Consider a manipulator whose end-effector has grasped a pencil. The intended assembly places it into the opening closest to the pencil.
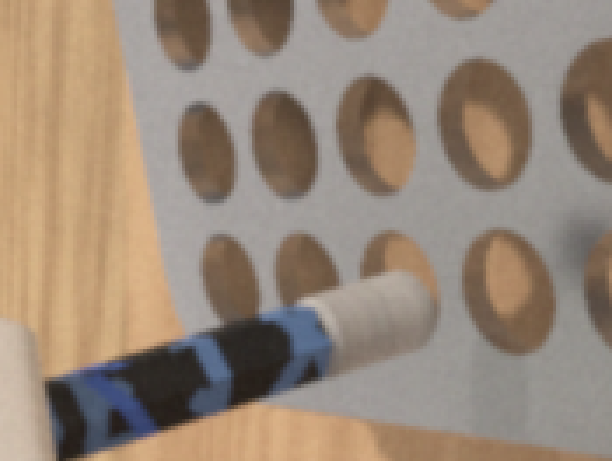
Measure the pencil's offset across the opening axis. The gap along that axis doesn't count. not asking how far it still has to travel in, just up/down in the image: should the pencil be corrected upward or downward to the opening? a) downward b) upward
a
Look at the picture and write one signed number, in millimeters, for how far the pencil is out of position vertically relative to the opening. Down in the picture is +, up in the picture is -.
-1.2 mm
